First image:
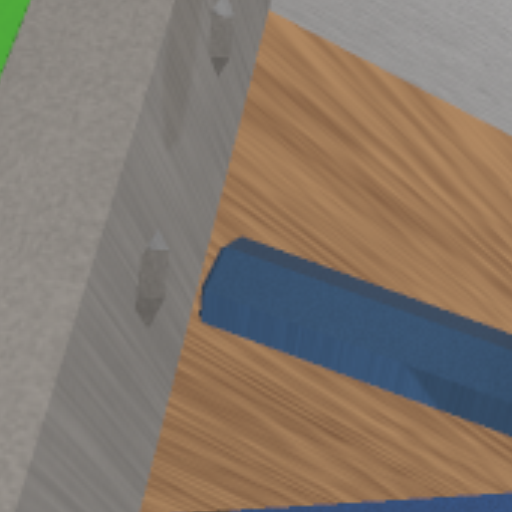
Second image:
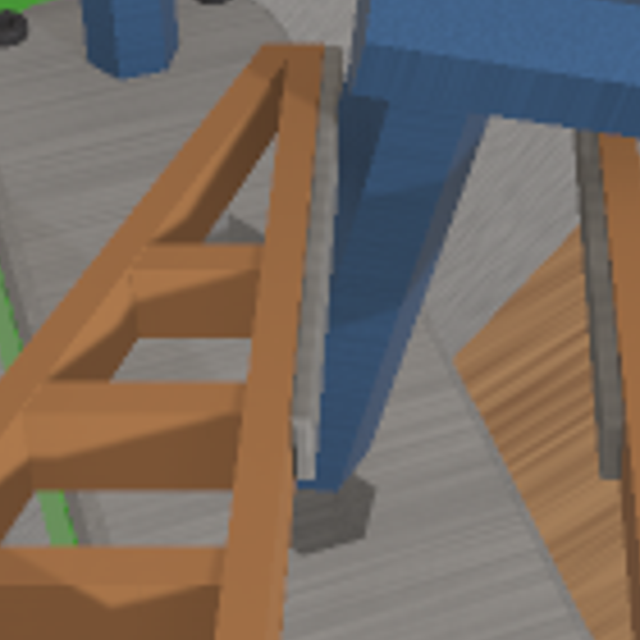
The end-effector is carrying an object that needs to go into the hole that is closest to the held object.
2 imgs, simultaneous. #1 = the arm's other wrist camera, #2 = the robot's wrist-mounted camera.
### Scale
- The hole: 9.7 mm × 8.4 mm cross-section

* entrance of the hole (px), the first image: [153, 279]
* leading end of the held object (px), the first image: [216, 276]
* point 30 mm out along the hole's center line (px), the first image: [454, 300]
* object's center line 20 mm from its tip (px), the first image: [405, 345]
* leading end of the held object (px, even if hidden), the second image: [308, 445]
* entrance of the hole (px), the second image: [316, 505]
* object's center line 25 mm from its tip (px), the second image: [368, 254]
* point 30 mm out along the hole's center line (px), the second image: [307, 215]
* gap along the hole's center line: 6.3 mm
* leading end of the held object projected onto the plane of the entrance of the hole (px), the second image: [310, 500]
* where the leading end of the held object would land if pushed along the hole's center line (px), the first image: [153, 272]

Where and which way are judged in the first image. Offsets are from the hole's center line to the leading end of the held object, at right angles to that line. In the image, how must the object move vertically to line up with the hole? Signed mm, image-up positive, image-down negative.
-0.7 mm

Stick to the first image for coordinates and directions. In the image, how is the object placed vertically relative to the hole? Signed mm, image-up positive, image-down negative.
+0.7 mm

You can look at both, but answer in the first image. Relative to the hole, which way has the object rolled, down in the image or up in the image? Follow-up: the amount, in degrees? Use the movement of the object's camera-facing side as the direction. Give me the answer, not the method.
21 deg up

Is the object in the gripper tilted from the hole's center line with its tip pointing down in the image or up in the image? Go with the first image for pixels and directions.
up

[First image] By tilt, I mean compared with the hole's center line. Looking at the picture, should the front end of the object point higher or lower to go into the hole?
lower
